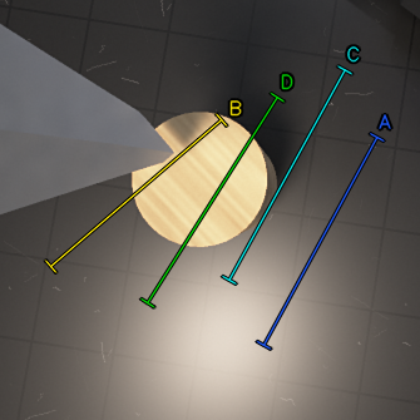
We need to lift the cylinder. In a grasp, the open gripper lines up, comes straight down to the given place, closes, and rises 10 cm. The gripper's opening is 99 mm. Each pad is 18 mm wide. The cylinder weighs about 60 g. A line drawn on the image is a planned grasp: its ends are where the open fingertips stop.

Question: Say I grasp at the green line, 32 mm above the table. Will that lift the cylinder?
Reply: Yes.
